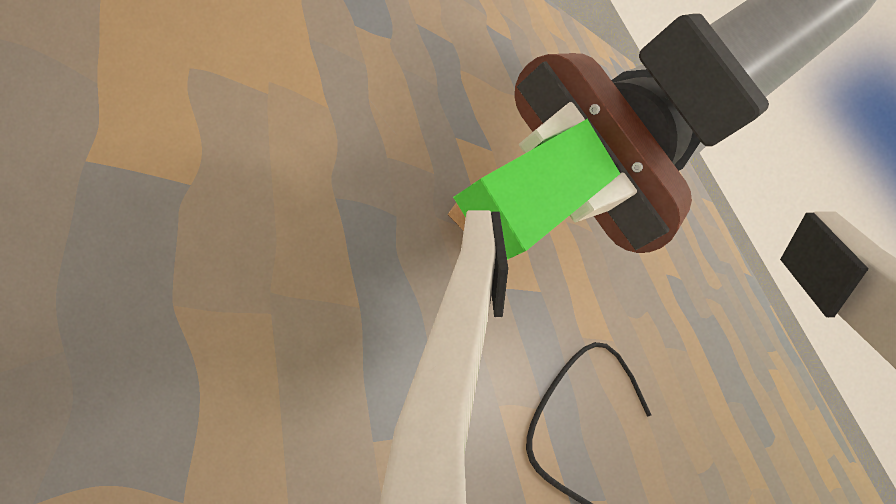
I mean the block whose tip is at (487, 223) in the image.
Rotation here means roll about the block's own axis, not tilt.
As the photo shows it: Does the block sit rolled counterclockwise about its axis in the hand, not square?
no
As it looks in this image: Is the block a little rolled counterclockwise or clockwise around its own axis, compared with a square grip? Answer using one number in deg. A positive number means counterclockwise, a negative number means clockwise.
-6
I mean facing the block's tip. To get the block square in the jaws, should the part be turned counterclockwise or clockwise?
counterclockwise
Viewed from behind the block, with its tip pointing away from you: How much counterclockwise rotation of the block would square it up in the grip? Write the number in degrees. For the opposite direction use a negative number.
-6
